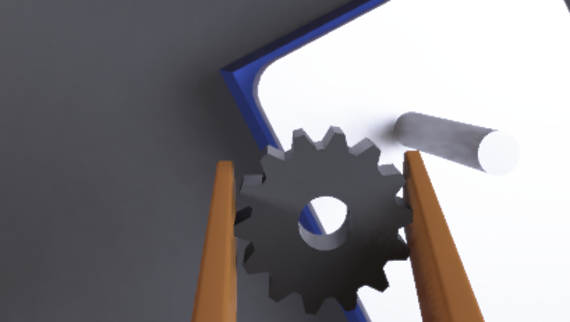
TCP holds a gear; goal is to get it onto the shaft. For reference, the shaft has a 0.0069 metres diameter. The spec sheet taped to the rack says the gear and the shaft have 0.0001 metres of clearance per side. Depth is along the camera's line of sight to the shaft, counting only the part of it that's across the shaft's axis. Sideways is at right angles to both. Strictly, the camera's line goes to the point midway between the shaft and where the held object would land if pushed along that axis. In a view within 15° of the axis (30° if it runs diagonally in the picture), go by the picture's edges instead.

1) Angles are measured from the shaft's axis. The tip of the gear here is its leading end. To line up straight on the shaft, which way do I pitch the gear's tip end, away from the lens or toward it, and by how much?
Toward the lens, 9°
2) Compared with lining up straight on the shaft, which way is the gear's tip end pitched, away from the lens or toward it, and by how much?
Away from the lens, 9°
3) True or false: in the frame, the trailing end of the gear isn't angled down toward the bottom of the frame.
False
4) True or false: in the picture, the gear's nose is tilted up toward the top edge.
True
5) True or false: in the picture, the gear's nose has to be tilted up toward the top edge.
False
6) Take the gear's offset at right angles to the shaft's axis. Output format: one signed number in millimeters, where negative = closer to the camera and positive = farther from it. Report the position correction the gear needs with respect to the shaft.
22.9
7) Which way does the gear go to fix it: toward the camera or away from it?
Away from the camera, 22.9 mm.
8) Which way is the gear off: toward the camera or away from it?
Toward the camera, 22.9 mm.
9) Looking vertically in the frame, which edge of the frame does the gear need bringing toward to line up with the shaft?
The top edge
